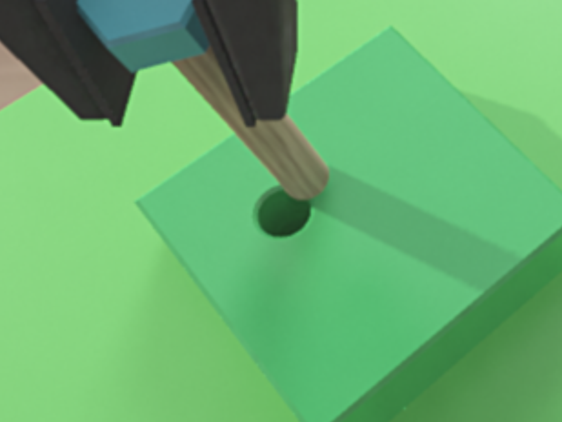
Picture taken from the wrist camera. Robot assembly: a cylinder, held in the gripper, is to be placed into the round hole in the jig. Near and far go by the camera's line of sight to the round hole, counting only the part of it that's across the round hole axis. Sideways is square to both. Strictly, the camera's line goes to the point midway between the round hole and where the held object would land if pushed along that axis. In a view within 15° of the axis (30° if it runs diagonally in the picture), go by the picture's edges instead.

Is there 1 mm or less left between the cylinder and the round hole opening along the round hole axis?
Yes
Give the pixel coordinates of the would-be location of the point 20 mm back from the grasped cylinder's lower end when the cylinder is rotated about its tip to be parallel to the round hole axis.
(273, 99)
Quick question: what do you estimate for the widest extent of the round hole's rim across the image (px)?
56
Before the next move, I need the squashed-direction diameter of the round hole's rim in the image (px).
47
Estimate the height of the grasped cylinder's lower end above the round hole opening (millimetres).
0.6
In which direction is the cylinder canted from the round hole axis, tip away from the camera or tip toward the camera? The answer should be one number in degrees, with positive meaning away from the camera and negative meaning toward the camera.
0
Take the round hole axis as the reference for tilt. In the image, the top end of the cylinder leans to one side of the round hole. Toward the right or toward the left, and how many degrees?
Toward the left, 8°
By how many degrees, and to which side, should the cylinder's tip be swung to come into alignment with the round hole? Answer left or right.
8 degrees, left
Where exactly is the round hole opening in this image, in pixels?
(283, 211)
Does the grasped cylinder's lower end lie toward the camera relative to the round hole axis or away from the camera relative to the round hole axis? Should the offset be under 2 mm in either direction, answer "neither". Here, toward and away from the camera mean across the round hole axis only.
Away
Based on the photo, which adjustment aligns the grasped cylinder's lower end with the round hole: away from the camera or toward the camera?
Toward
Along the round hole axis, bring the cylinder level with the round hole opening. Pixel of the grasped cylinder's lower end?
(307, 180)
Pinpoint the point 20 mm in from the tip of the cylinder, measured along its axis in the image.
(251, 111)
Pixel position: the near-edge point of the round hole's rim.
(293, 232)
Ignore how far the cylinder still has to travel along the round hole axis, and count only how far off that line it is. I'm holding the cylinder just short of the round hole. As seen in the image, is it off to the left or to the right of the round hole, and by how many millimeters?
To the right, 4.6 mm
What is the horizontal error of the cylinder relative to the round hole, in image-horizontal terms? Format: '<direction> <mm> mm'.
right 4.6 mm
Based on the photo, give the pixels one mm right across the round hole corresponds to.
7.8
